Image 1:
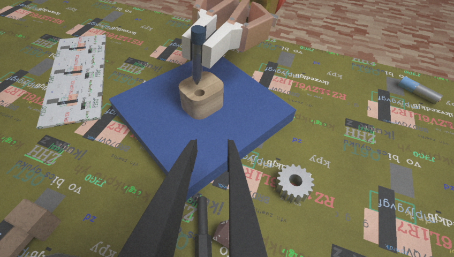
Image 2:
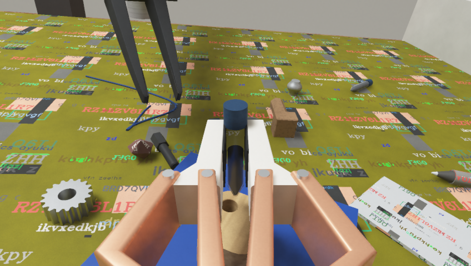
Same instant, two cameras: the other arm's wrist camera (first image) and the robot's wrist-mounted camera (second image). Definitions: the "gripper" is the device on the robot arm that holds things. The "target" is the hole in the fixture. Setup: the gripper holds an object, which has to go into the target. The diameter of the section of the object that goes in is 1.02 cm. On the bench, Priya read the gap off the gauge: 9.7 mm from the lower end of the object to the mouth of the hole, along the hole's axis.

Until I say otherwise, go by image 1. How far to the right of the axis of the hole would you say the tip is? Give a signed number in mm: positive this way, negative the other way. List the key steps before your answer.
Tip at (196, 84), hole at (199, 92)
Gap along the axis ≈ 9.7 mm
Pushed straight in, it lands at (197, 91)
Its miss has a component of 2.1 px to the left
Scale that way ≈ 0.97 px/mm
Offset = 2.1 / 0.97 = 2.2 mm
Answer: -2.2
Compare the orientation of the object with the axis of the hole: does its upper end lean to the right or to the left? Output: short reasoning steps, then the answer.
Tip at (196, 84)
50 mm back along its center line: (198, 41)
If it were straight, that would be at (193, 40)
The difference has a component of 4.7 px to the right
At about 1.17 px/mm, that's 4.7 / 1.17 = 4.0 mm
Its upper end leans asin(4.0 / 50) = 5° that way, so its tip points to the left
Answer: right
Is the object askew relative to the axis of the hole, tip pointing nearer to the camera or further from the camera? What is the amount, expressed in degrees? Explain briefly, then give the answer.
If it were straight, the object would be seen about 49° from end-on
It's seen about 46° from end-on
Its upper end leans 49 - 46 = 3° nearer to the camera, so its tip points further from the camera
Answer: 3° further
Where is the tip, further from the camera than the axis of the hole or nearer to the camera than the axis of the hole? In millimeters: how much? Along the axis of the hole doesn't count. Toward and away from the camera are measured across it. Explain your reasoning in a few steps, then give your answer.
Image 1: tip at (196, 84), hole at (199, 92)
Image 2: tip at (235, 194), hole at (229, 205)
Let g be the gap along the axis, d the offset away from image 1's camera, and s the offset to the right in image 1
s ≈ -2.2 mm
In image 1 it looks 8.3 mm out along the axis: 0.73 g + 0.68 d = 8.3
In image 2 it looks 6.5 mm out along the axis: 0.69 g - 0.58 d - 0.44 s = 6.5
Solving: g = 9.6 mm, d = 1.9 mm
Answer: 1.9 mm further
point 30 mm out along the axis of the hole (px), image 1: (197, 69)
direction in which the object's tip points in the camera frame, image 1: [-0.12, 0.60, 0.79]
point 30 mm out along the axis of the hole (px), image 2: (233, 168)
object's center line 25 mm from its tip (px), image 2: (235, 162)
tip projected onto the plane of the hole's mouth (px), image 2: (234, 206)
